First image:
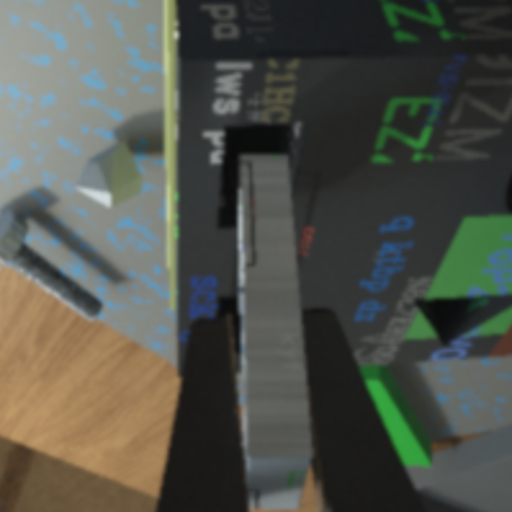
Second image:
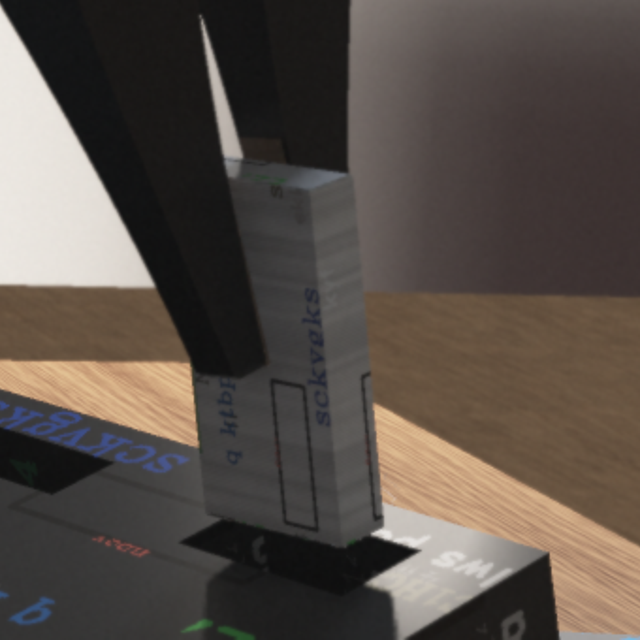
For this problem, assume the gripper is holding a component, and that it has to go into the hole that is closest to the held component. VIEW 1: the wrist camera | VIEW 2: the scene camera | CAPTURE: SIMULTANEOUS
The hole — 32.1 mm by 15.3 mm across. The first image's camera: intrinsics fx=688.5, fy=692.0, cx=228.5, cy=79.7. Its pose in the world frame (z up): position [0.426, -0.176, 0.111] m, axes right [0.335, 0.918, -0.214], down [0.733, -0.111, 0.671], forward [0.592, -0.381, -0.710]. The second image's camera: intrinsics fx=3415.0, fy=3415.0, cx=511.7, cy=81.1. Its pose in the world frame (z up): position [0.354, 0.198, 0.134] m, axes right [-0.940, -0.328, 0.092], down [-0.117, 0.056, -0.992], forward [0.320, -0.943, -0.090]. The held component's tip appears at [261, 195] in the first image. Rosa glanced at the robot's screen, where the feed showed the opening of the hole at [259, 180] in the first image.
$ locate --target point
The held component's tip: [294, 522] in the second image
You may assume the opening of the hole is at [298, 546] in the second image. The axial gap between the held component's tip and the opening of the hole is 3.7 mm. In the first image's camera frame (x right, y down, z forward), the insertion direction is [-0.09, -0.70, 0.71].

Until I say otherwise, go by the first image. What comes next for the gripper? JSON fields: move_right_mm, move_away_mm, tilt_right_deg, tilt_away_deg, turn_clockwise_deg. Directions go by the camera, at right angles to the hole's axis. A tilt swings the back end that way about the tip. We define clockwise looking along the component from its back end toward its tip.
{"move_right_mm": -0.1, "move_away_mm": 0.0, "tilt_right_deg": 5, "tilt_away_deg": 0, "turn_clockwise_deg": 3}
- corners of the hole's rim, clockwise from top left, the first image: [224, 125], [308, 123], [288, 225], [216, 228]
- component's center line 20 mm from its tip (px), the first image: [266, 293]
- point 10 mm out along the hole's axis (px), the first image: [265, 223]
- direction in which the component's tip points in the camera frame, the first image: [-0.01, -0.71, 0.70]
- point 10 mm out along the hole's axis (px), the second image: [288, 479]
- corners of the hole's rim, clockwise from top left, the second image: [177, 542], [257, 499], [422, 550], [341, 596]
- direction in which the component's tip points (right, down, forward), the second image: [0.07, 0.97, 0.24]
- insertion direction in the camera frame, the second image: [0.11, 0.94, 0.31]
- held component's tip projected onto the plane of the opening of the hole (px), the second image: [297, 546]
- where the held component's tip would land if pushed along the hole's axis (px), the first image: [259, 180]
